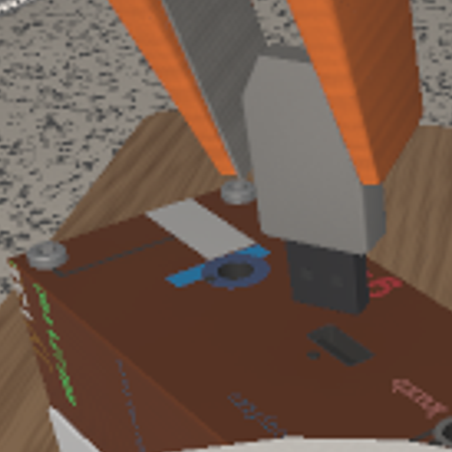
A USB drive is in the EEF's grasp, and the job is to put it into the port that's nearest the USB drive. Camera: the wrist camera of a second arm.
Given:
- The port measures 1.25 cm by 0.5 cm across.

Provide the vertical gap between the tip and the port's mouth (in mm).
8.4 mm

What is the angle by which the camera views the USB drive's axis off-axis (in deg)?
60 degrees

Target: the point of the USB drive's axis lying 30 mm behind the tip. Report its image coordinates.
(312,121)

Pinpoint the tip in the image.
(331,302)

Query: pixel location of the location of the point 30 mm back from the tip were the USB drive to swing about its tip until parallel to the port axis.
(312,121)

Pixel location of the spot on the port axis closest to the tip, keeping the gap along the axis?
(335,301)

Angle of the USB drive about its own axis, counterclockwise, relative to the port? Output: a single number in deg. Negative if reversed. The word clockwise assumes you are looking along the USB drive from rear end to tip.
28

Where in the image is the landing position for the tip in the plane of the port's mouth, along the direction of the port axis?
(336,346)

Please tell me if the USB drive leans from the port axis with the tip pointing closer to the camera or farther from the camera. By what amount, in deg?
0 degrees

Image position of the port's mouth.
(339,345)

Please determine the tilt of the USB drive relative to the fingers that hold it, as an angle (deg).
15 degrees
